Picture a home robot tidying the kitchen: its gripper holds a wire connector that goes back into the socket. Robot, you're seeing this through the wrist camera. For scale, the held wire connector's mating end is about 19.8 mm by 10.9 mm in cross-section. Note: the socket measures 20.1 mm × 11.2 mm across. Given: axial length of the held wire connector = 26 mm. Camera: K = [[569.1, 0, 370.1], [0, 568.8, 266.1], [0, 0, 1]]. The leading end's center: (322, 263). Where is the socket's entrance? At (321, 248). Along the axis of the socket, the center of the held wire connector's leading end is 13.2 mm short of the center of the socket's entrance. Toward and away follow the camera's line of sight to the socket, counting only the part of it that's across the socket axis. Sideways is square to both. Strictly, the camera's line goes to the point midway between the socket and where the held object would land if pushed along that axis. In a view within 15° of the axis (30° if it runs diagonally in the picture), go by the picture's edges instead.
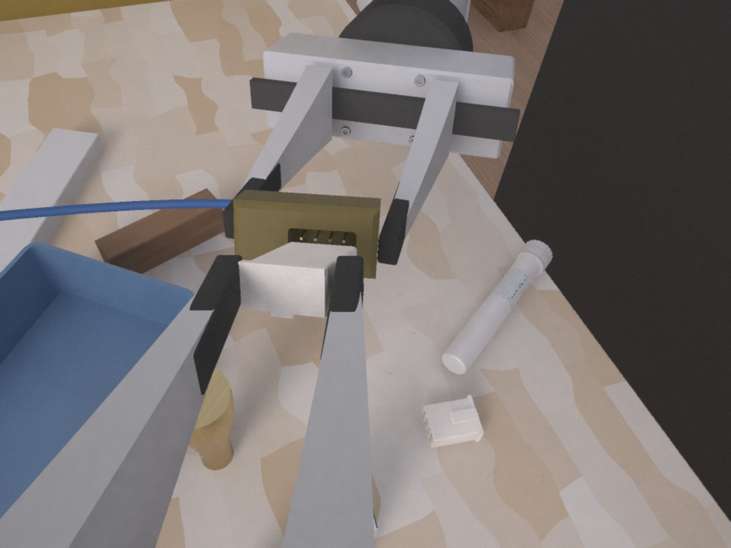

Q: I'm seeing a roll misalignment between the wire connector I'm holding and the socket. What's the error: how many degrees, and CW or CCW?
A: 3° CCW
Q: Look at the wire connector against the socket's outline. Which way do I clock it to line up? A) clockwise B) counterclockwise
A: A
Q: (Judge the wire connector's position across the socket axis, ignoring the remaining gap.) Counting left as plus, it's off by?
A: -2 mm
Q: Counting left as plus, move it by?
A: 2 mm
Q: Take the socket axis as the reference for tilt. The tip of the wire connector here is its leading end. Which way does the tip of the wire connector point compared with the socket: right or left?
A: Right
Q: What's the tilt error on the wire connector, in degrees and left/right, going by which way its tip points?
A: 15° right
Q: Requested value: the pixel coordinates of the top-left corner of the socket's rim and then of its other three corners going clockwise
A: (287, 227), (356, 232), (354, 268), (287, 264)
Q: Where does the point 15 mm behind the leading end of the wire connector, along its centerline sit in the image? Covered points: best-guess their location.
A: (300, 277)
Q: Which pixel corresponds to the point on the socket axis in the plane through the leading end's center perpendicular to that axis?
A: (316, 262)
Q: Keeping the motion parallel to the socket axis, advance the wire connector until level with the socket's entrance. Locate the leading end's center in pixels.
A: (327, 249)
